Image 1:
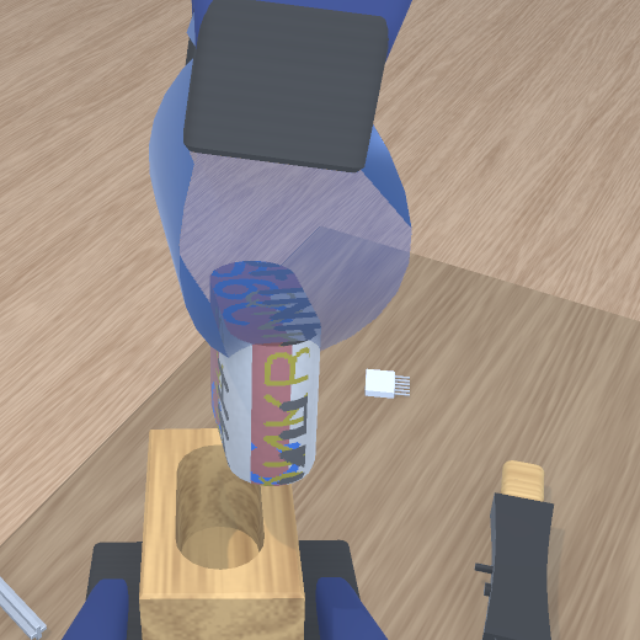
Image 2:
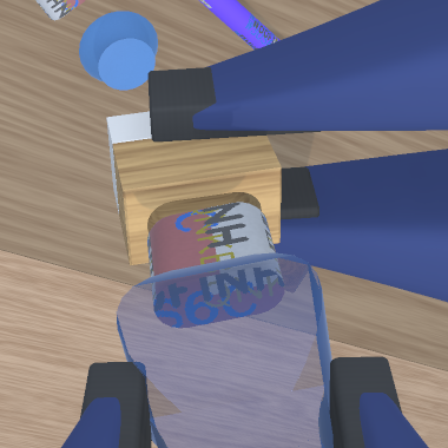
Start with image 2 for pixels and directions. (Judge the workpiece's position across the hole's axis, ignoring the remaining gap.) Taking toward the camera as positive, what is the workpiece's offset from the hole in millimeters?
5.0 mm

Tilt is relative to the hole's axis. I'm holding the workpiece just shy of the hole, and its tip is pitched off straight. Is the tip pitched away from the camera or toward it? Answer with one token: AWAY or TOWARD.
AWAY

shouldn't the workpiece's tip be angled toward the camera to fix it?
yes

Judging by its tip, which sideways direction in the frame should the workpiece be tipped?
Left

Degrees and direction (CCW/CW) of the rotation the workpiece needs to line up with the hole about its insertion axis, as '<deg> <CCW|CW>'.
8 CW

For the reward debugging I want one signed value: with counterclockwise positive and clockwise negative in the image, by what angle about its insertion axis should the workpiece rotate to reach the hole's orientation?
-8°

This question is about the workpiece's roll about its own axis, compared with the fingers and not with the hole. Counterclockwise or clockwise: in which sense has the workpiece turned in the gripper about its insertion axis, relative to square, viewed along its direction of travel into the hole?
Counterclockwise

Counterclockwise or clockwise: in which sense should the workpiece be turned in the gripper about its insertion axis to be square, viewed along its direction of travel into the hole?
Clockwise

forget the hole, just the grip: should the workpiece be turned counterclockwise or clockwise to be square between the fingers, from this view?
clockwise
